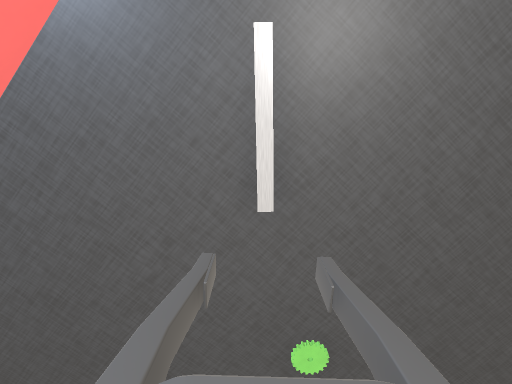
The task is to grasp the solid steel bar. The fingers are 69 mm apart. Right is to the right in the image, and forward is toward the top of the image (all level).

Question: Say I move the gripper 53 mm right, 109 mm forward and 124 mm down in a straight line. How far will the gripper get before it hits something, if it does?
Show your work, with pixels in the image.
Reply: Path of the gripper's tip: (266, 266) to (313, 111)
Height above the table: 144 mm to 20 mm
After 160 mm, a finger hits the solid steel bar at (273, 109).
Answer: About 160 mm
